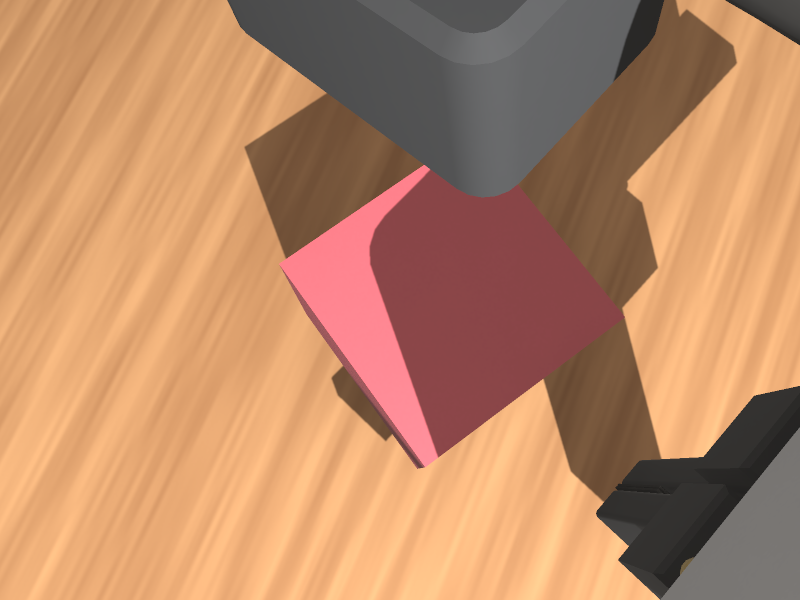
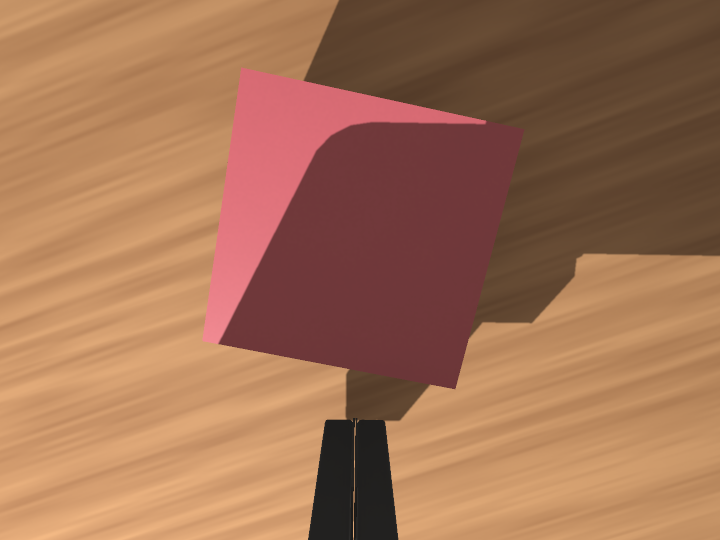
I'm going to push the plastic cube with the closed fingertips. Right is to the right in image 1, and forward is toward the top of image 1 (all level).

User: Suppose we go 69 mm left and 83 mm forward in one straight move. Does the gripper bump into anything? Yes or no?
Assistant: Yes
